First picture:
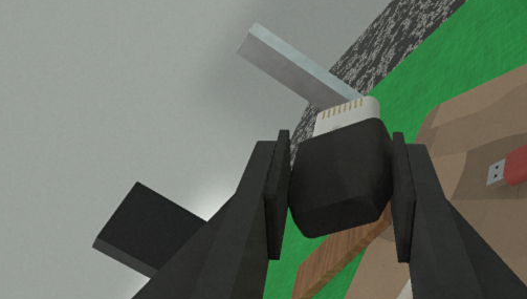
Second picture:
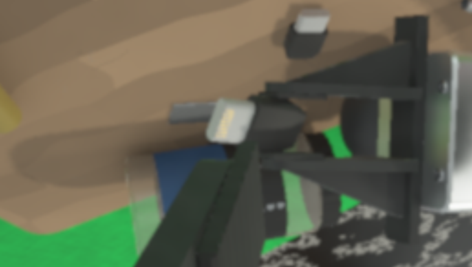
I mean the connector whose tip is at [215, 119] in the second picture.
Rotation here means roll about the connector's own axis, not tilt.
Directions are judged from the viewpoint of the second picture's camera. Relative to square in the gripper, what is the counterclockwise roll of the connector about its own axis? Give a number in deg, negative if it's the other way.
-26
